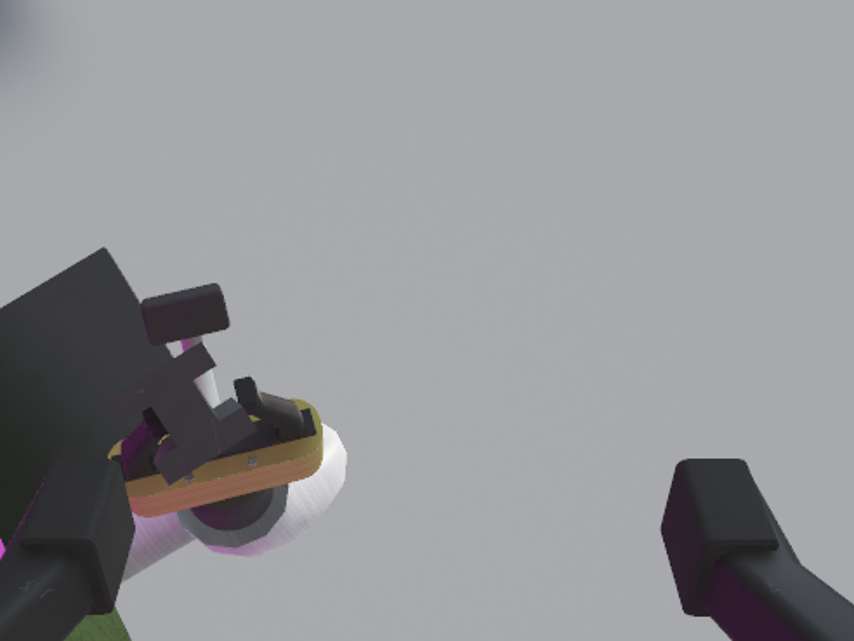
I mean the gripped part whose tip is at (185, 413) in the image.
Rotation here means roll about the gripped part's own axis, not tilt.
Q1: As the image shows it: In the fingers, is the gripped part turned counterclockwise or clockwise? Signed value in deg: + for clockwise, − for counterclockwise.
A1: -18

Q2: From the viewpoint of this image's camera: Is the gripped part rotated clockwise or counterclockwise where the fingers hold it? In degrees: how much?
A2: 18° counterclockwise
